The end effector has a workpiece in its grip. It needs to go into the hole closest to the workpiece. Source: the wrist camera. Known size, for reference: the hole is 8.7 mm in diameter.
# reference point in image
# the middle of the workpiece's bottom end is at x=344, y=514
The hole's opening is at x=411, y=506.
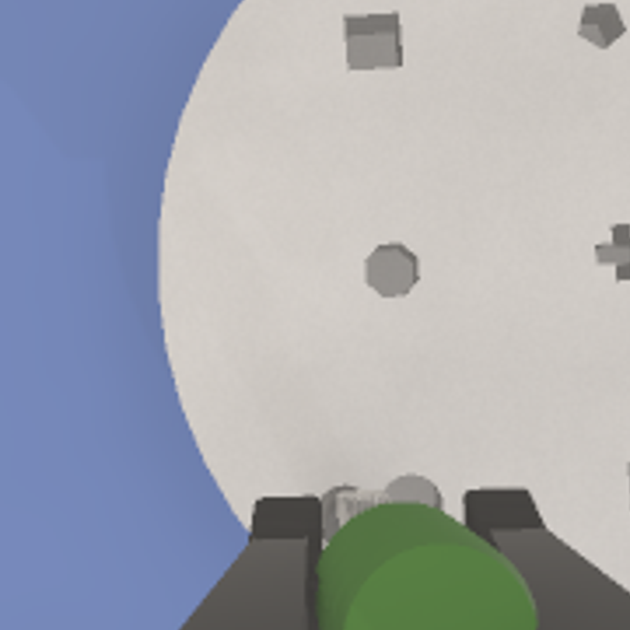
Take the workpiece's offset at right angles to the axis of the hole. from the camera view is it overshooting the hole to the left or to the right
to the left
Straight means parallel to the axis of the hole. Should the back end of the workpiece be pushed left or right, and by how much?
Left, 5°
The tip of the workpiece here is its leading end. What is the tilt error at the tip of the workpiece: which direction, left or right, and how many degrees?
Left, 5°
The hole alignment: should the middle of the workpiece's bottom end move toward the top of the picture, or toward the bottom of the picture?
Up
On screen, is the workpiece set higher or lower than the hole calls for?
lower
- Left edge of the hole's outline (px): x=379, y=506
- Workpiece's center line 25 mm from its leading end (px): x=367, y=545
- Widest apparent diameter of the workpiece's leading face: 59 px
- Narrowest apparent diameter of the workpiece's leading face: 57 px
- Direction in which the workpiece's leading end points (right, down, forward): [-0.11, 0.09, 0.99]
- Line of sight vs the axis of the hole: 9°
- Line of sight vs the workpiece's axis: 10°
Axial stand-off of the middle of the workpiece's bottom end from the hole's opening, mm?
Hard to tell when looking along the axis: roughly 0 to 7 mm. A side view would settle it.
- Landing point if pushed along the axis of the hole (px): x=344, y=512
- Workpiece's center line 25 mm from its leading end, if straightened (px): x=346, y=546
